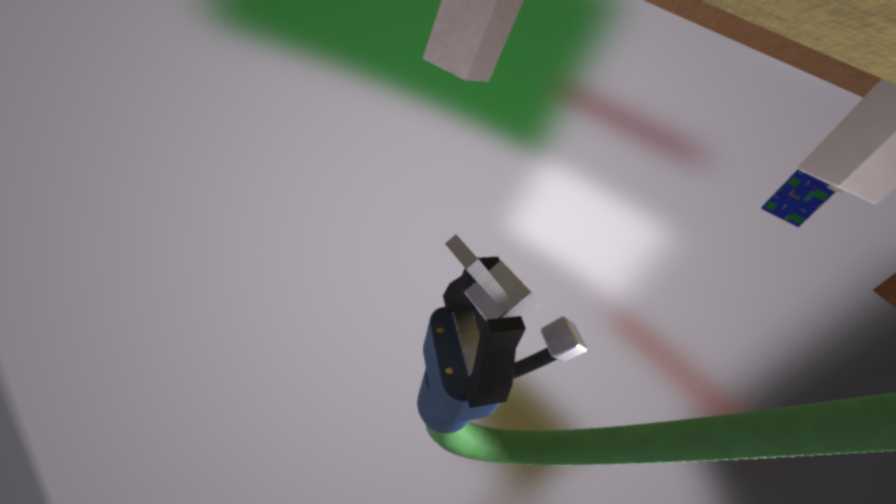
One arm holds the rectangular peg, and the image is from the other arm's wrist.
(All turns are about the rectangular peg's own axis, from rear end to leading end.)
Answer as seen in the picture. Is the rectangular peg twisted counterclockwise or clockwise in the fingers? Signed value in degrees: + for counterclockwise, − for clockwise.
18
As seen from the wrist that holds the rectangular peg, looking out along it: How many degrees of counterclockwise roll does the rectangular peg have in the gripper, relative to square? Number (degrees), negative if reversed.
-18
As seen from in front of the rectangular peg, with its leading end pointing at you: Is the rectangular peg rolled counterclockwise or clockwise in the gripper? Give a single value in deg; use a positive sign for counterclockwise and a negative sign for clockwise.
18
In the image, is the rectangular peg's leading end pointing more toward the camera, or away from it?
Toward
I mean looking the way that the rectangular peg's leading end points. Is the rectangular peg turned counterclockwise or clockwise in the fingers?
Clockwise
